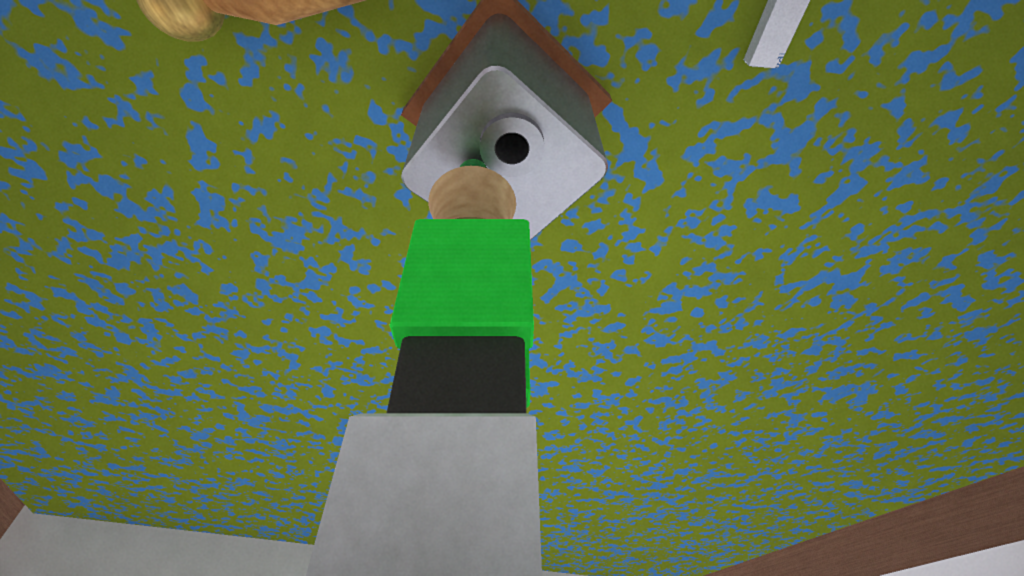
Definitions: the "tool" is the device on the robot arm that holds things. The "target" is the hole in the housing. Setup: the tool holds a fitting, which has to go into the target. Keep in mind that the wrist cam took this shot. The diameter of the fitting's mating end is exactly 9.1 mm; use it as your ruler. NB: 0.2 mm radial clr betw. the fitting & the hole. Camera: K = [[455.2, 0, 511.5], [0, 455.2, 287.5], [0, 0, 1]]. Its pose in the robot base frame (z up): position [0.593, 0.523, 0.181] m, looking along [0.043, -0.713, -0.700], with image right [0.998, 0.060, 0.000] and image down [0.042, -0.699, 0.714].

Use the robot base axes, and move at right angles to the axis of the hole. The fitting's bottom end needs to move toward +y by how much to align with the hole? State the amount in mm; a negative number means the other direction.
8.1

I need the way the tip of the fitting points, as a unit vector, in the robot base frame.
[-0.05, -0.02, -1.00]

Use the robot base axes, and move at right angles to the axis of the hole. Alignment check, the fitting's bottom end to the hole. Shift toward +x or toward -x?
+x

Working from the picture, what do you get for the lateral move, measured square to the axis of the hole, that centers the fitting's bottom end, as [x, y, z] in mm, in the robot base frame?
[11.3, 8.1, 0.0]

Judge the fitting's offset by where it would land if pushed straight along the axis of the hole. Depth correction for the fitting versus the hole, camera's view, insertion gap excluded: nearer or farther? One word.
nearer

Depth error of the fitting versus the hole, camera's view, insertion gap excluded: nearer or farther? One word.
farther
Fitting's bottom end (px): [473, 171]
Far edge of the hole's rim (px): [510, 163]
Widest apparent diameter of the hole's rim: 32 px
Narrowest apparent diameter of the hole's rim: 29 px
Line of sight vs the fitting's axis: 30°
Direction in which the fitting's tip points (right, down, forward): [-0.05, -0.70, 0.71]
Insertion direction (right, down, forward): [0.00, -0.71, 0.70]
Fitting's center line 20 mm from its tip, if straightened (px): [469, 210]
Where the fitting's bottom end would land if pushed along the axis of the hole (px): [473, 171]
